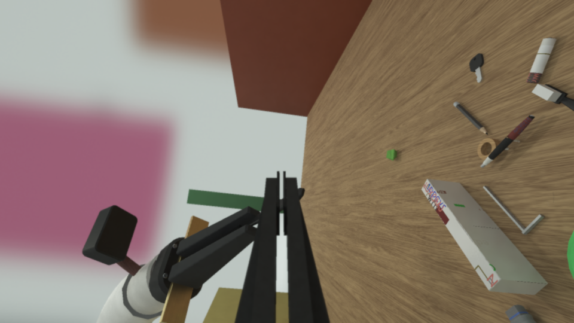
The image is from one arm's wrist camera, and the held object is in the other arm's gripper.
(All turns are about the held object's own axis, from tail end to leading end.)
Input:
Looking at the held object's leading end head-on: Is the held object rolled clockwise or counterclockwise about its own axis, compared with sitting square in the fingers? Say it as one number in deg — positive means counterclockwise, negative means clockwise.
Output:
-15
